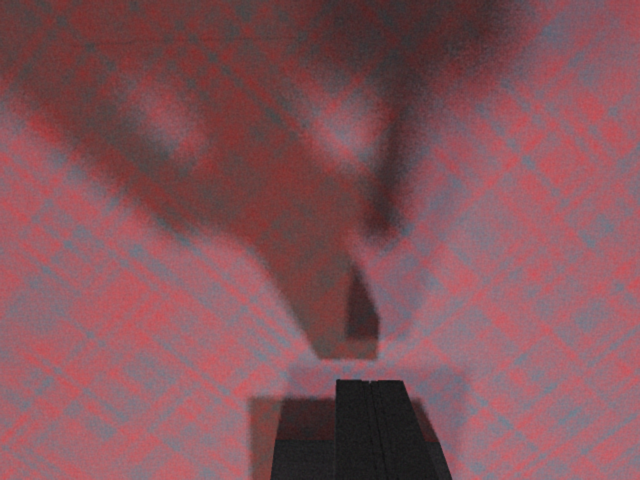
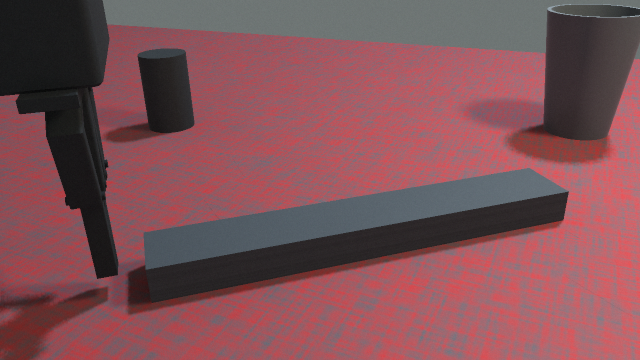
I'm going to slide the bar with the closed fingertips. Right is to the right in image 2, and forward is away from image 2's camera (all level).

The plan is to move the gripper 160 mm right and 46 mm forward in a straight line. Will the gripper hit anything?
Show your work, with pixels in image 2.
Path of the gripper's tip: (107, 270) to (380, 224)
Height above the table: 13 mm to 13 mm
After 16 mm, a finger hits the bar at (145, 256).
Answer: Yes
